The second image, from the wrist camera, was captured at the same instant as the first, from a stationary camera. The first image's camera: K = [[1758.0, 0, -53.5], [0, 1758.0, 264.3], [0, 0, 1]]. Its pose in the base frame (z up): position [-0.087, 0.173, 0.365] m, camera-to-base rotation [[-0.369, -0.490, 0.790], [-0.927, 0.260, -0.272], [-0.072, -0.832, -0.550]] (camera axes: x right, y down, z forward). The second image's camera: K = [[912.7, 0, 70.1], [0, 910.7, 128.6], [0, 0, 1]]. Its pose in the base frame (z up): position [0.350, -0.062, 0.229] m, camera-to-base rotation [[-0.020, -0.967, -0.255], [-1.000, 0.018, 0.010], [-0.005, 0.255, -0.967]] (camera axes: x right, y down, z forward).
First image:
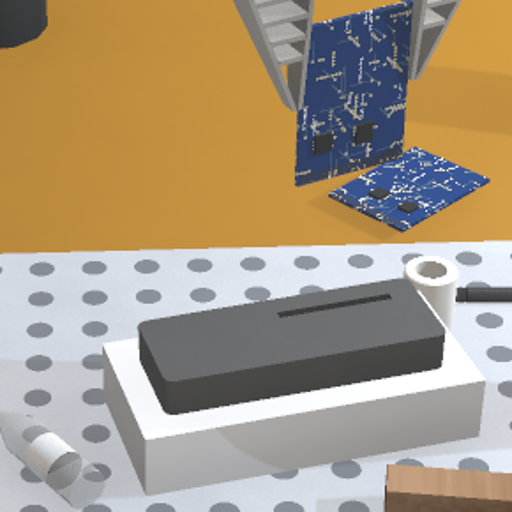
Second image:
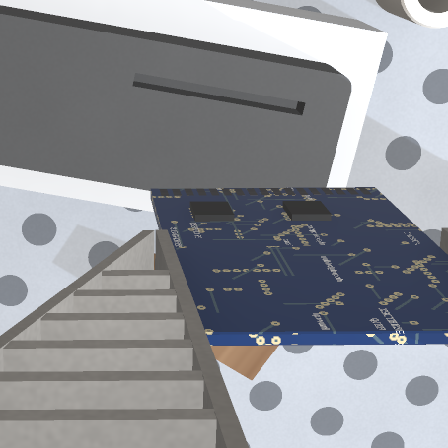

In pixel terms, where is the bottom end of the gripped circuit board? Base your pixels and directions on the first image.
(348, 171)
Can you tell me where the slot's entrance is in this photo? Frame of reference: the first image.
(334, 305)
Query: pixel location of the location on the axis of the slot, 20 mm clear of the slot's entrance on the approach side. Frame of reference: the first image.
(337, 253)
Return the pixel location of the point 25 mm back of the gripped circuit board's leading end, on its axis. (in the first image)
(352, 98)
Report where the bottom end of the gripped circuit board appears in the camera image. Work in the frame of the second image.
(262, 192)
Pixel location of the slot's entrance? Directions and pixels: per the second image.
(219, 94)
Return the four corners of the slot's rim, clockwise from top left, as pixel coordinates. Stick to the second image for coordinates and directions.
(135, 72), (305, 102), (302, 115), (132, 85)
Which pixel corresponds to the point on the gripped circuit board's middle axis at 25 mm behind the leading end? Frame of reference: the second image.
(299, 248)
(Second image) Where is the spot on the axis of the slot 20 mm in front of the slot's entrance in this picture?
(234, 116)
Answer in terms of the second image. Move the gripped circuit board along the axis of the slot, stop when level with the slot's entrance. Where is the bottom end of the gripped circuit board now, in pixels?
(214, 114)
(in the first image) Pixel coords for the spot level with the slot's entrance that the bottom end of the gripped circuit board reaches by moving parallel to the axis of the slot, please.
(340, 313)
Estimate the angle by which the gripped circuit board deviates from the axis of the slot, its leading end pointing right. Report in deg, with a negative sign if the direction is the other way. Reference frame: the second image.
0
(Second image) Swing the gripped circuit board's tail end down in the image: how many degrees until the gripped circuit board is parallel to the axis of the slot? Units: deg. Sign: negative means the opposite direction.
+1
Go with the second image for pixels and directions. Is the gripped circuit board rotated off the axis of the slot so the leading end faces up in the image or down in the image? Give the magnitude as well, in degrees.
1° down
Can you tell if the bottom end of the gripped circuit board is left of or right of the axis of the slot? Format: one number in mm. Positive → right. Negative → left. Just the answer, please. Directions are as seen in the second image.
-1
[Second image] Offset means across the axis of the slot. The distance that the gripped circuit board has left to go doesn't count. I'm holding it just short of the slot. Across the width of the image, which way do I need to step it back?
To the right.
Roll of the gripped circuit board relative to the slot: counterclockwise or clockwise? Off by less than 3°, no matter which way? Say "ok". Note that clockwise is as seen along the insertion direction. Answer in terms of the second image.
Counterclockwise
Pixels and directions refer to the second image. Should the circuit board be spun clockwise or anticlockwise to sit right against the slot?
clockwise
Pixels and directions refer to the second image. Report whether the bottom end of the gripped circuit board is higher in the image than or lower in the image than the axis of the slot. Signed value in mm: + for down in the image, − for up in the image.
+5
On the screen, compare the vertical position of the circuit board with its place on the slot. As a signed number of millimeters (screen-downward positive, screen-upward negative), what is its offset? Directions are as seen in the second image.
+5 mm
